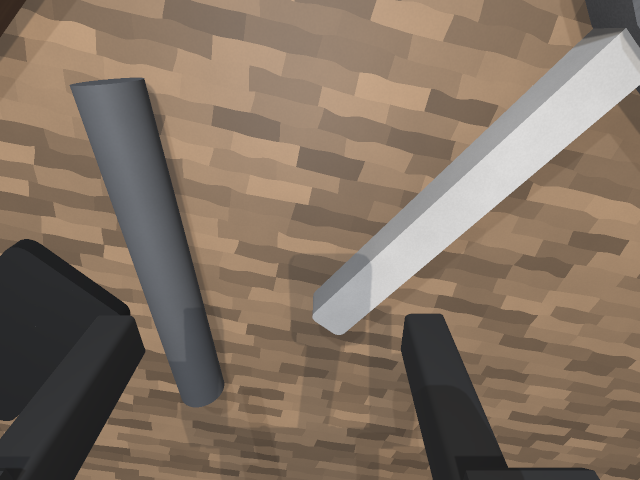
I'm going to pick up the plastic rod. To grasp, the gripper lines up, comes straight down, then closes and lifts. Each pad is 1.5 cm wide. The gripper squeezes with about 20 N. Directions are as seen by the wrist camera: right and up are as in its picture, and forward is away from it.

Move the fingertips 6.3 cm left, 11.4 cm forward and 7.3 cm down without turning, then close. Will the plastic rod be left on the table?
Yes

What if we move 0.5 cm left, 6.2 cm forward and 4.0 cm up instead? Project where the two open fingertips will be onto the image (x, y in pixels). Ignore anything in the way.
(197, 210) and (360, 208)

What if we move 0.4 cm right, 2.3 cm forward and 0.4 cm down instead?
(184, 329) and (397, 327)

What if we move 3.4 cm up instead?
(141, 214) and (402, 211)
